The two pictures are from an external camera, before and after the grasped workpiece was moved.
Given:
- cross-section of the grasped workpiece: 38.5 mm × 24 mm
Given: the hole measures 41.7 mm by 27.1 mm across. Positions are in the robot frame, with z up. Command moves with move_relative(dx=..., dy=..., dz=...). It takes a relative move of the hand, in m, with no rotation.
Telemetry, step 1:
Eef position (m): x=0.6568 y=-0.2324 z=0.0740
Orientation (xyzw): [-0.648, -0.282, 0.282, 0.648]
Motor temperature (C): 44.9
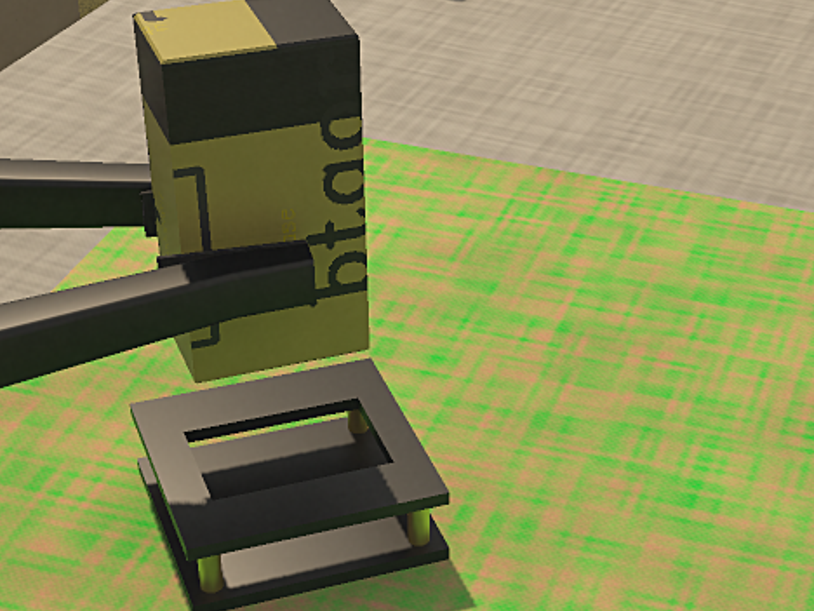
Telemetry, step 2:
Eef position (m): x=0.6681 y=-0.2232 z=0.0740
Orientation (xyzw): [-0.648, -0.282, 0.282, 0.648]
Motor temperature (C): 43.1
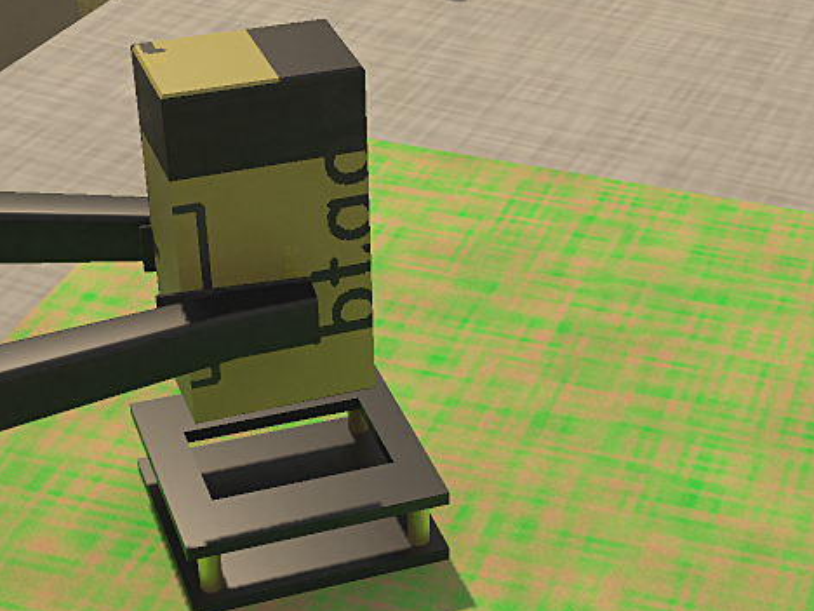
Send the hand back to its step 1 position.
move_relative(dx=-0.0113, dy=-0.0092, dz=0.0000)

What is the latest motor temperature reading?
43.1 C
